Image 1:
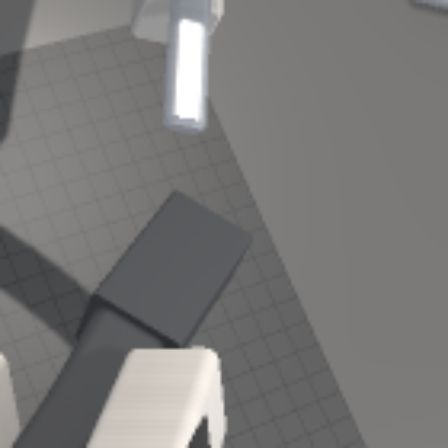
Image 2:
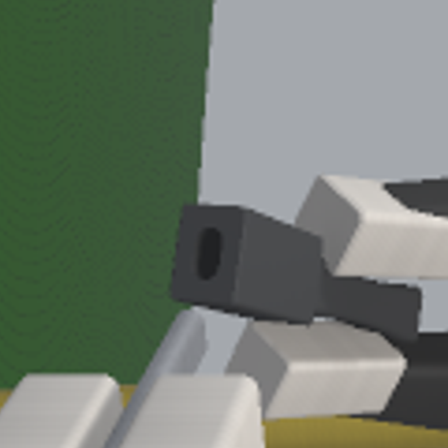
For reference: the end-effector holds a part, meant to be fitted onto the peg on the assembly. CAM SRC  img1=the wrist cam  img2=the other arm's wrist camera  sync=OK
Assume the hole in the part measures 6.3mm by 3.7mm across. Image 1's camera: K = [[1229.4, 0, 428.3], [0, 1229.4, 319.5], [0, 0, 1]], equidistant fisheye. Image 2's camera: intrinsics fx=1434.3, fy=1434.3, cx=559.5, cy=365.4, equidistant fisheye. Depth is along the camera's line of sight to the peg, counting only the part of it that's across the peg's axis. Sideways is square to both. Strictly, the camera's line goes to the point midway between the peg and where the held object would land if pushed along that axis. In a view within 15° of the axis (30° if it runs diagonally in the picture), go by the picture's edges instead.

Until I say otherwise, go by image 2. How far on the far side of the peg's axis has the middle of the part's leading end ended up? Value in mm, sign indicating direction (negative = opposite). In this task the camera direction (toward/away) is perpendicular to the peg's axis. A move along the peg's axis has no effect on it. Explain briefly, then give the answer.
Image 2: leading end at (207, 253), peg at (192, 331)
Image 1: leading end at (203, 234), peg at (184, 129)
Let g be the gap along the axis, d the offset away from image 2's camera, and s the offset to the right in image 2
s ≈ -3.0 mm
In image 2 it looks 8.8 mm out along the axis: 0.48 g - 0.88 d - 0.02 s = 8.8
In image 1 it looks 13.4 mm out along the axis: 0.85 g + 0.15 d - 0.5 s = 13.4
Solving: g = 14.4 mm, d = -2.1 mm
Answer: -2.1
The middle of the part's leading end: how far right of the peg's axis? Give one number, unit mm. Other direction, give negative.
-3.0
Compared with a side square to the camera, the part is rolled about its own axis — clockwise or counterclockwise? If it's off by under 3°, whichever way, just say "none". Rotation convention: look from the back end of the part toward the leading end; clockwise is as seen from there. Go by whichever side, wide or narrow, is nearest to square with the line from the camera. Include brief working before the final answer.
Across its leading end, its midline runs from (200, 303) to (214, 204)
Square to the camera, that would run from (192, 301) to (222, 205)
So it's rolled about 11° clockwise
Answer: Clockwise
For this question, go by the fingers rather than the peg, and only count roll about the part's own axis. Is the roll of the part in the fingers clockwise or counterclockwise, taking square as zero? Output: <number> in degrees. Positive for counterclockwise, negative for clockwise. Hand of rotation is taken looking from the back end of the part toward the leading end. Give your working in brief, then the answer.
Across its leading end, its midline runs from (200, 303) to (214, 204)
Square in the fingers, that would run from (180, 294) to (234, 211)
So it's rolled about 29° clockwise
Answer: -29
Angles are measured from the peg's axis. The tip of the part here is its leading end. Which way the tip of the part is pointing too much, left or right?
It points too much to the left.
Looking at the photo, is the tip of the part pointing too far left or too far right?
It's pointing too far left.
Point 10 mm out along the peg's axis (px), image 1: (181, 196)
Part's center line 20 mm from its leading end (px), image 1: (133, 331)
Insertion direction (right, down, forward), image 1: [-0.06, -0.92, 0.38]
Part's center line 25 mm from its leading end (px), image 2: (296, 281)
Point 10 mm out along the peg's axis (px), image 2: (212, 294)
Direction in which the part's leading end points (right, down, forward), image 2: [-0.25, -0.08, -0.96]
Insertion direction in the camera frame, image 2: [0.00, 0.44, -0.90]
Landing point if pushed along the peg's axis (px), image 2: (178, 302)
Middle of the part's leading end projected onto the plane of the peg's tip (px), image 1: (205, 138)
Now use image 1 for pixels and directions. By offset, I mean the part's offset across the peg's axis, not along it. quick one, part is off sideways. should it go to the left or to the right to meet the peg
to the left
